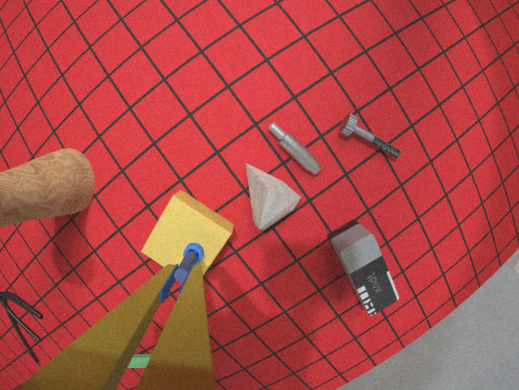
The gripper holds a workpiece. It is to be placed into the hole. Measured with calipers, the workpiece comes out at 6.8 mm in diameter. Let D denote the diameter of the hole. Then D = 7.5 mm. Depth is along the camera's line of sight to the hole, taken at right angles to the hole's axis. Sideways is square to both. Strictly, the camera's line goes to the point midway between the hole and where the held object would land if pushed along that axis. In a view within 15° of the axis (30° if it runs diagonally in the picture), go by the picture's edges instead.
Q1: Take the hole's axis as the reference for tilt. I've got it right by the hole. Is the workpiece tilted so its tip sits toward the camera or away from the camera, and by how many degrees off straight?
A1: Tip away from the camera, 6.2°
